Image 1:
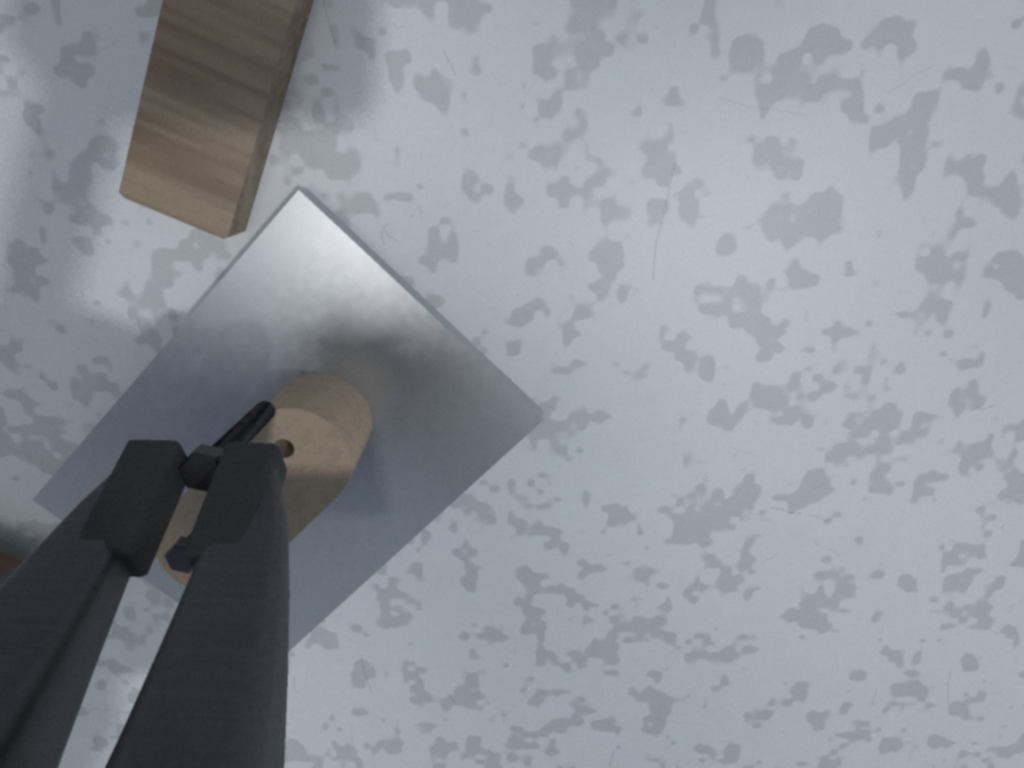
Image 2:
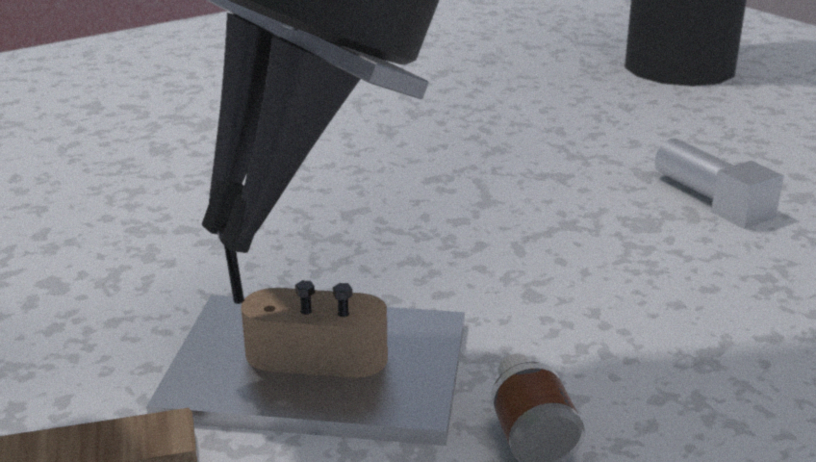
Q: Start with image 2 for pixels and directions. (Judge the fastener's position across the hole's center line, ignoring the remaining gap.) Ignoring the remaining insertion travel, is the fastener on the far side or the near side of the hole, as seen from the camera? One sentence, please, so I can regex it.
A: It is on the near side.
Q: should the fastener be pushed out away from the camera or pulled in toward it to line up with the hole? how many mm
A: pushed out away from the camera, 5 mm
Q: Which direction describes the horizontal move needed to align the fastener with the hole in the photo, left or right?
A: Right
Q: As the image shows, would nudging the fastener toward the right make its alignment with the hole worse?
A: No
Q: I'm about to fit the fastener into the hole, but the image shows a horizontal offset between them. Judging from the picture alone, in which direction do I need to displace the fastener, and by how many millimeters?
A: Right, 11 mm.
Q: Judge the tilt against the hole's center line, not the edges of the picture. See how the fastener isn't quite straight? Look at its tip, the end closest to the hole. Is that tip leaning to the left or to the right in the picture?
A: Right
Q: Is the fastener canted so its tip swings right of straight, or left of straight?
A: Right
